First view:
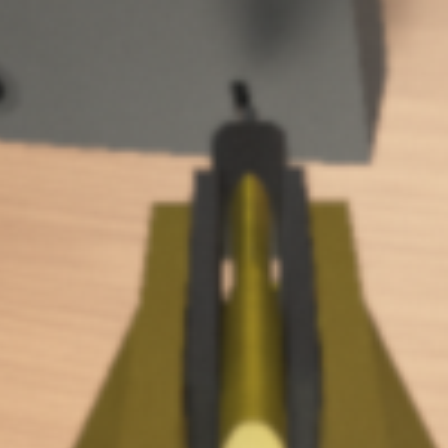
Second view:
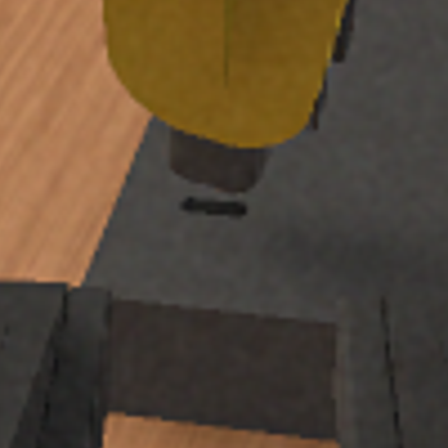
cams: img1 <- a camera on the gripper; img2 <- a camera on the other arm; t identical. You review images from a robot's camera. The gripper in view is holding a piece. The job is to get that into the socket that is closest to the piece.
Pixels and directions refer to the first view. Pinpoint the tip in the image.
(248, 129)
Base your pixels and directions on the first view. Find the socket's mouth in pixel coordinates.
(242, 101)
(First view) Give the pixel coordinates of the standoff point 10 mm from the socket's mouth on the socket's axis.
(221, 168)
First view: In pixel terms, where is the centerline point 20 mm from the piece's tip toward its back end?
(250, 252)
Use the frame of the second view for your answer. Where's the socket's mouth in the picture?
(214, 207)
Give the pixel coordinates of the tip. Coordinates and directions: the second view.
(215, 181)
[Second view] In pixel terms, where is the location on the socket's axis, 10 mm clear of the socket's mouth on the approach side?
(206, 125)
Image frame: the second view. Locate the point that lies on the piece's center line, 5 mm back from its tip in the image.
(218, 150)
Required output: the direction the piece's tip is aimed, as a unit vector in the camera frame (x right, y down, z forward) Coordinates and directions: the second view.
[-0.08, 0.57, 0.82]
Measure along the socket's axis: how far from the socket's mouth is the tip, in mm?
5.1 mm
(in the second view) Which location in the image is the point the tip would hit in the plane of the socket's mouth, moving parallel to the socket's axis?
(218, 222)
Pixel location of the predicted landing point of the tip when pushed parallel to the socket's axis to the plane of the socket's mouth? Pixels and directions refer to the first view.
(258, 96)
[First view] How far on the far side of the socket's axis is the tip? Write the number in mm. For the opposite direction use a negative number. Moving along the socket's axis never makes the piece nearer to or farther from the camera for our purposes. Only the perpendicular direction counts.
-1.5
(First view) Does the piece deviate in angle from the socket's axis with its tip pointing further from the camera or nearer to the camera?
Further
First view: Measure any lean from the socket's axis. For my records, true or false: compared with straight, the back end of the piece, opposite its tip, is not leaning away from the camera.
True
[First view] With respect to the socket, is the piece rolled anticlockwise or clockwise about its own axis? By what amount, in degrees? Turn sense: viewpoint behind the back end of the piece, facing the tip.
6.2 degrees clockwise
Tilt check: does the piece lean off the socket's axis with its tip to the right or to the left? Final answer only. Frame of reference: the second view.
Left
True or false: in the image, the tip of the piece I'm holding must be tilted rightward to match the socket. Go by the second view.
True
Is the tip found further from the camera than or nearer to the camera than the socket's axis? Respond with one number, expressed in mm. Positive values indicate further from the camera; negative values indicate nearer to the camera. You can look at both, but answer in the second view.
-2.2
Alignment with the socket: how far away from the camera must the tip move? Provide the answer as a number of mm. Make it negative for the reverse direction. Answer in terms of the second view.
2.2
